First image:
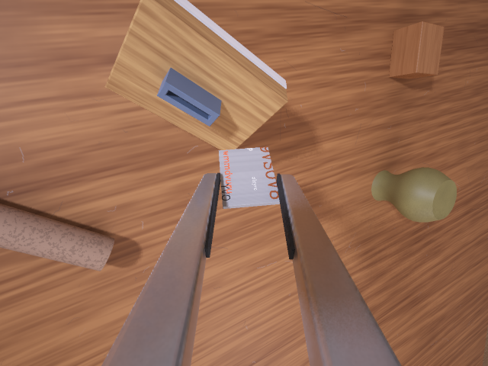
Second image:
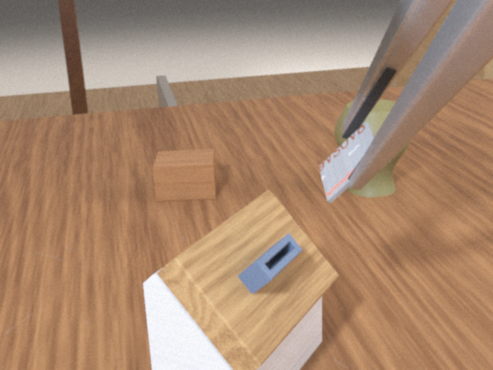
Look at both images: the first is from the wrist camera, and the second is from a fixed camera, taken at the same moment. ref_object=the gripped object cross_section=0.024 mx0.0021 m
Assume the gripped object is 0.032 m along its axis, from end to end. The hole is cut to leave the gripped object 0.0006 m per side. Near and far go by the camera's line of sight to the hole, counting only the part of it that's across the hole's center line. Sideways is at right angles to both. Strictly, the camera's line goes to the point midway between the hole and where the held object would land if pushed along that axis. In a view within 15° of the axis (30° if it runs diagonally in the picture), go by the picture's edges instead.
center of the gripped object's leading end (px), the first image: [243, 149]
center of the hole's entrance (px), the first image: [189, 106]
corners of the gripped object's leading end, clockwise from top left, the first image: [218, 150], [267, 146], [267, 149], [218, 153]
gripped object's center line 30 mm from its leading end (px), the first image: [251, 201]
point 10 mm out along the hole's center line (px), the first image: [186, 118]
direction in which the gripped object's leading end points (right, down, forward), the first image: [-0.10, -0.79, 0.61]
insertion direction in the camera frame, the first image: [0.03, -0.78, 0.62]
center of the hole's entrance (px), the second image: [280, 255]
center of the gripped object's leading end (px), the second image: [324, 184]
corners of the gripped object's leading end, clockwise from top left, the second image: [318, 166], [321, 168], [330, 203], [327, 201]
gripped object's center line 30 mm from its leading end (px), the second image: [370, 142]
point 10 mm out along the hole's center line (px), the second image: [295, 244]
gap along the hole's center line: 24.5 mm
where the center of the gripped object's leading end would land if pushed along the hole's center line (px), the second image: [289, 212]
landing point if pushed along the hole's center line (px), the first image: [243, 117]

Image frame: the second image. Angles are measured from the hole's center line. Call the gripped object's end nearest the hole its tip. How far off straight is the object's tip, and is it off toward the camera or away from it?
5.8°, toward the camera

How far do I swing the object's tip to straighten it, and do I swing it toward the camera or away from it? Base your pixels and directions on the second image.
5.8°, away from the camera

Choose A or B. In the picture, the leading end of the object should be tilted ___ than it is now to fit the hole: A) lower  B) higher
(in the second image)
B

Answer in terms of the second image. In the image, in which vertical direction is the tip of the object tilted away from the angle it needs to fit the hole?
Down

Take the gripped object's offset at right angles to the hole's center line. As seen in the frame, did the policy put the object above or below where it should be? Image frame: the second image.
Above

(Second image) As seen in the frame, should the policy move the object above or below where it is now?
Below

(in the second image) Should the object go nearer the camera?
Yes

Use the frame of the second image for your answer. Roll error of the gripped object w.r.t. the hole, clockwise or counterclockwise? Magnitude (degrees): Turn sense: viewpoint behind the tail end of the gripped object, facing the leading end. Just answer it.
counterclockwise, 38.1 deg
